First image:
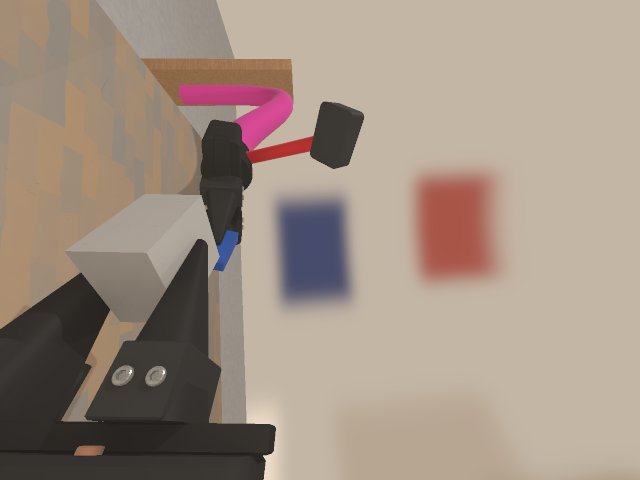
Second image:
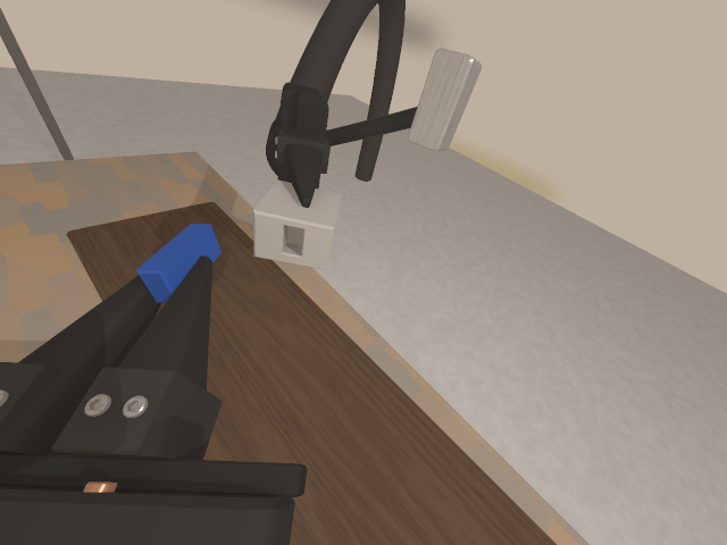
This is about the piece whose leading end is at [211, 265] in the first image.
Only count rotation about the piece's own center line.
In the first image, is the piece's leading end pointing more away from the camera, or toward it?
Toward
